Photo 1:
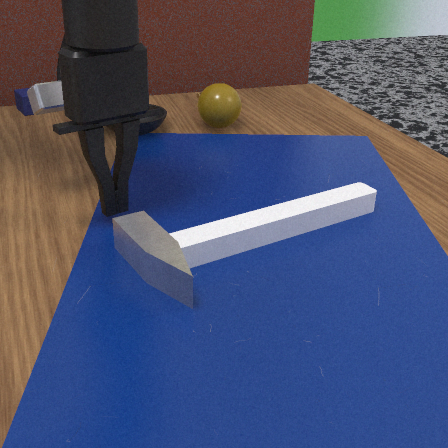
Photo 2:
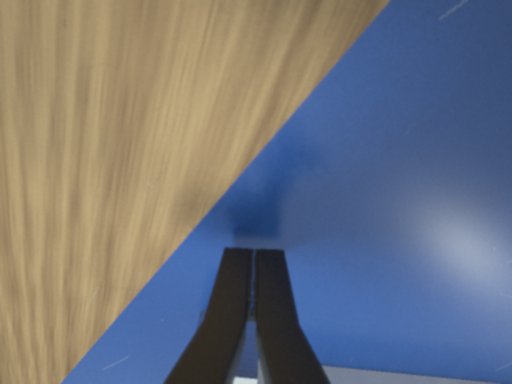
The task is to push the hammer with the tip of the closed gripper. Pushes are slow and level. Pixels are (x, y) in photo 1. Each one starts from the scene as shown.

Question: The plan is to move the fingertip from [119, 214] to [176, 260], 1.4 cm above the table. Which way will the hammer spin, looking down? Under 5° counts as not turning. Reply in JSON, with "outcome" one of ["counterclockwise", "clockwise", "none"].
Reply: {"outcome": "counterclockwise"}

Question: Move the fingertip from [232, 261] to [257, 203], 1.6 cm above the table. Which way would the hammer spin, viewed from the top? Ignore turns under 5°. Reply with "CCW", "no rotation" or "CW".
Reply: CCW

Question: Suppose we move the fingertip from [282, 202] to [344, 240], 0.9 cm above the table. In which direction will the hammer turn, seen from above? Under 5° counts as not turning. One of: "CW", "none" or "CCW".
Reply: CW

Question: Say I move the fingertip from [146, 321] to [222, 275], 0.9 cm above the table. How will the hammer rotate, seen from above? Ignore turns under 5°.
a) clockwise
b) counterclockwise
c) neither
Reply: b
